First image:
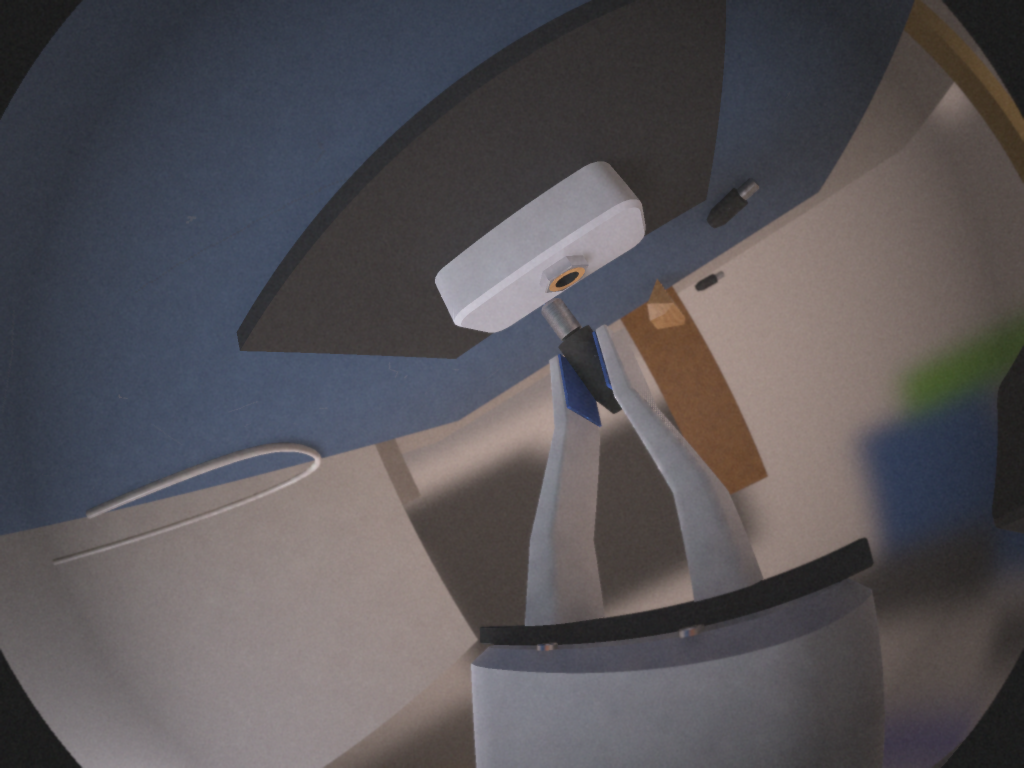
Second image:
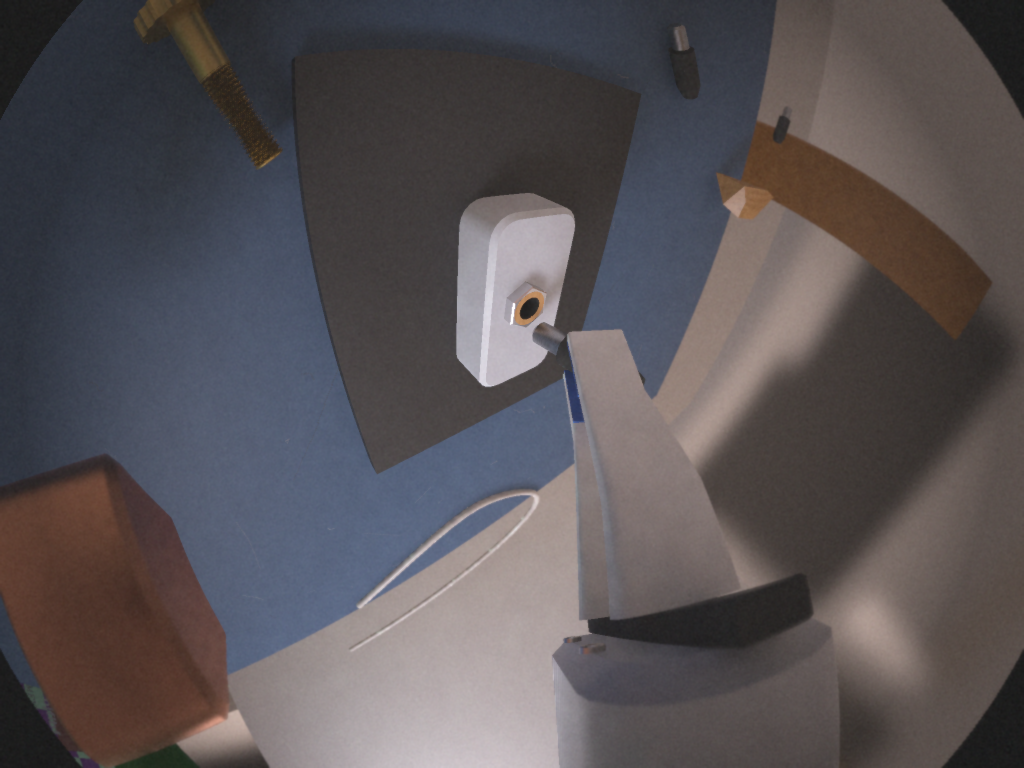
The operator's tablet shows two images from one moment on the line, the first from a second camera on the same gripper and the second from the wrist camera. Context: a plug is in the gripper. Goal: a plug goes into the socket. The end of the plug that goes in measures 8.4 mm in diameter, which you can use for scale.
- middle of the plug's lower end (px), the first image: x=549, y=303
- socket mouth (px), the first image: x=567, y=279
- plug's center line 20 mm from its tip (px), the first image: x=584, y=350
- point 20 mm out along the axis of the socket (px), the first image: x=598, y=331
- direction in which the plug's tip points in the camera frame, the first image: [-0.57, -0.82, 0.10]
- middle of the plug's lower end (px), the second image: x=537, y=331
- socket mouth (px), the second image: x=529, y=308
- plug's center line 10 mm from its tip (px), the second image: x=558, y=343
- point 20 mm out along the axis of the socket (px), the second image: x=570, y=340
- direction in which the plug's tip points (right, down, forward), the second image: [-0.70, -0.49, 0.52]
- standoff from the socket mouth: 2.2 mm
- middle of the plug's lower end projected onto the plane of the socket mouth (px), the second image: x=533, y=328
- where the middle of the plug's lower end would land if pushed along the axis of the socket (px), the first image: x=545, y=297
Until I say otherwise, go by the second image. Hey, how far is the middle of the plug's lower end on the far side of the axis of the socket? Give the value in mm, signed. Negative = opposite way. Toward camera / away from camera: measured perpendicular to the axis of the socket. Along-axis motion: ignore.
9.6
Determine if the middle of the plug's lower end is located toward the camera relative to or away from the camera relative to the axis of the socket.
away
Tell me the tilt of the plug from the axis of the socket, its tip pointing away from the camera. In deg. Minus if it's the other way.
-1
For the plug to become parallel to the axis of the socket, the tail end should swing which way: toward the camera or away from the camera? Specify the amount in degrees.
toward, 1 deg
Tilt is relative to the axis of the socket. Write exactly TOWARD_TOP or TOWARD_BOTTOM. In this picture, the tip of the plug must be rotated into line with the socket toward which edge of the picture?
TOWARD_TOP
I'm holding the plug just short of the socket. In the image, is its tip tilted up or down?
Down
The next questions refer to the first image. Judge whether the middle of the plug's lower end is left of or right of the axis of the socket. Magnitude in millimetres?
left, 9.2 mm
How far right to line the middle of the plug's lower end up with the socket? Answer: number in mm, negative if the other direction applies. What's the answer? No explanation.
9.2
